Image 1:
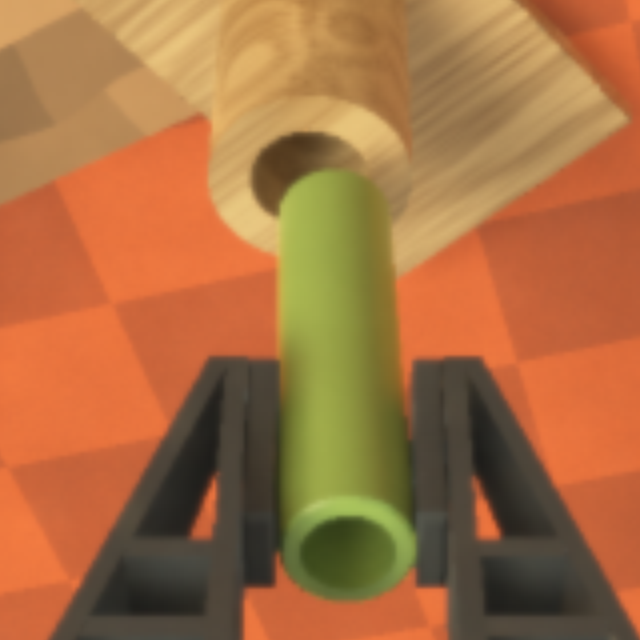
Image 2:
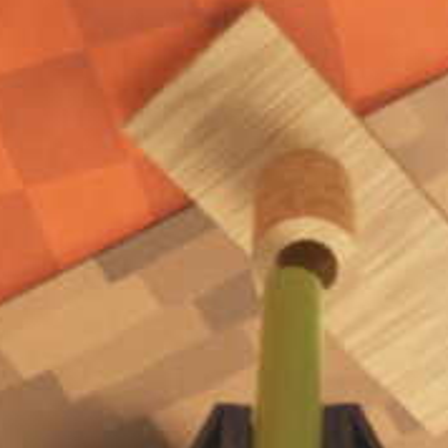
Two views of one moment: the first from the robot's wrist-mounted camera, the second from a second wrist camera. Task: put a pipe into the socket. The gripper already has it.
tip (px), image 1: [334, 218]
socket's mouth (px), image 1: [310, 180]
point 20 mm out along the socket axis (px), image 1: [307, 315]
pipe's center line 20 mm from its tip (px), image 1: [339, 338]
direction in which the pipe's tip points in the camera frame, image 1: [-0.02, -0.60, 0.80]
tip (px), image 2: [292, 292]
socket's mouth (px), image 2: [306, 268]
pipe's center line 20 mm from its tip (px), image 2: [290, 368]
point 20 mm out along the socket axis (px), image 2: [307, 328]
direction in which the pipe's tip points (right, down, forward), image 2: [0.02, -0.71, 0.71]
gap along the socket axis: 7 mm
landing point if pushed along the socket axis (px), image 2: [292, 272]
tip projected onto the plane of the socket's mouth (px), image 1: [335, 173]
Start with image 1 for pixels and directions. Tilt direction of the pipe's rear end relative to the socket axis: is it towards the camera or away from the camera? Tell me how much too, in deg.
7 deg towards
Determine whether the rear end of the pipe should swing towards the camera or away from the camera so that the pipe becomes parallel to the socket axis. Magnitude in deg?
7 deg away
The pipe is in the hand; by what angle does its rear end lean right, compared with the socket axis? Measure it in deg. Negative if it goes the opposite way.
1
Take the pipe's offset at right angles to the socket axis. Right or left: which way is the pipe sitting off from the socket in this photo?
right
